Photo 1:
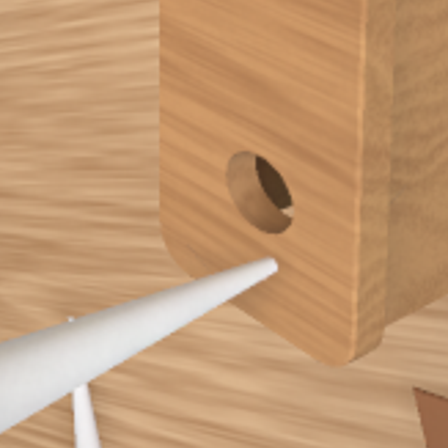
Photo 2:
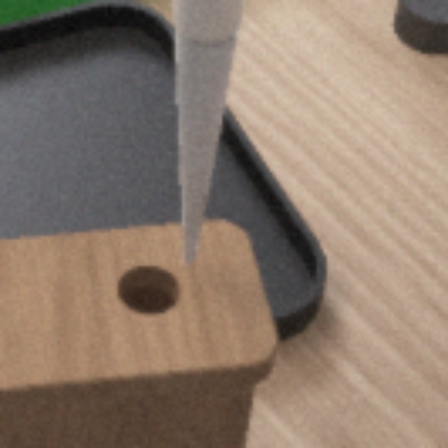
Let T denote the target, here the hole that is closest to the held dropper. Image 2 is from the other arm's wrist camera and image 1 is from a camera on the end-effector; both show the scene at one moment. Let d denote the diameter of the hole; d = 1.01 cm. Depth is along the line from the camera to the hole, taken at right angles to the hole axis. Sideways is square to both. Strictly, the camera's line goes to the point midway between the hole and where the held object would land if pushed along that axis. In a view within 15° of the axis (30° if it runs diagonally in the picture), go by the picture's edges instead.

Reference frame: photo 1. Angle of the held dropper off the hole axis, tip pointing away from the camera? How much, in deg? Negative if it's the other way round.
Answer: 1
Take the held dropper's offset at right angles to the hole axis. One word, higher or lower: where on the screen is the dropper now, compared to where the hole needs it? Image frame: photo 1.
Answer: lower
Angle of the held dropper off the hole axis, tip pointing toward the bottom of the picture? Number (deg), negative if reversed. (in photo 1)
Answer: 1
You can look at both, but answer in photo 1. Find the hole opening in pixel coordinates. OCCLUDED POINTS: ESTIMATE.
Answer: [258, 192]
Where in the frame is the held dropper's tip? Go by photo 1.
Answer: [271, 264]
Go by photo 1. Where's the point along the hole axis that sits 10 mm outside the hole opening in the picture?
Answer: [200, 217]
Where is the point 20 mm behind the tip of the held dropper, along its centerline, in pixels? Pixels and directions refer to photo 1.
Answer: [150, 318]
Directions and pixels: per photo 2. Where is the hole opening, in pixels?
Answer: [149, 289]
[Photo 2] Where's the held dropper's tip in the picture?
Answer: [189, 260]
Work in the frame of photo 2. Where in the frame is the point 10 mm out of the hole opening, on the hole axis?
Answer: [152, 249]
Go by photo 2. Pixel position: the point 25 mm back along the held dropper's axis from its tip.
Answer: [197, 153]
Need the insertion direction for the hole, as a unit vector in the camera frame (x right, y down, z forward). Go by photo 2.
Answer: [0.03, 0.72, 0.70]
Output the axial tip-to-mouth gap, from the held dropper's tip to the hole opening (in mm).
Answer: 2
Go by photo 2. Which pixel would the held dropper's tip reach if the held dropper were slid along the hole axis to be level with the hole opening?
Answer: [189, 268]
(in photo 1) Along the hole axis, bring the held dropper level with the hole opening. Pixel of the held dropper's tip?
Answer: [282, 259]
